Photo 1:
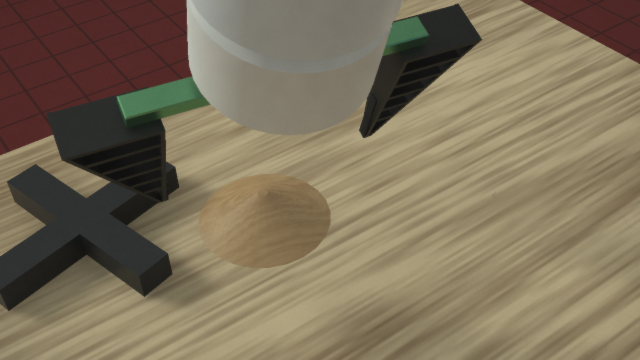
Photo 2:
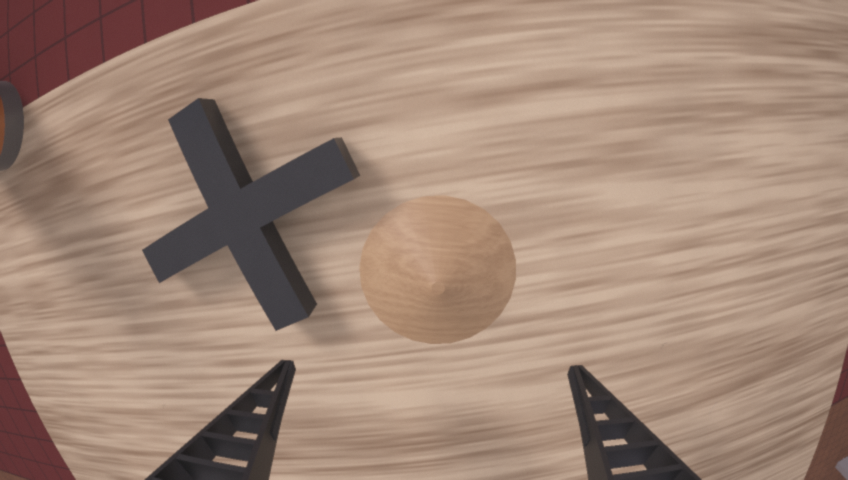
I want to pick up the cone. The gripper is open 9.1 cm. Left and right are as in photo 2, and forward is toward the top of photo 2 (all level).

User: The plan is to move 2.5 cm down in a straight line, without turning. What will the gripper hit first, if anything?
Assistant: Nothing
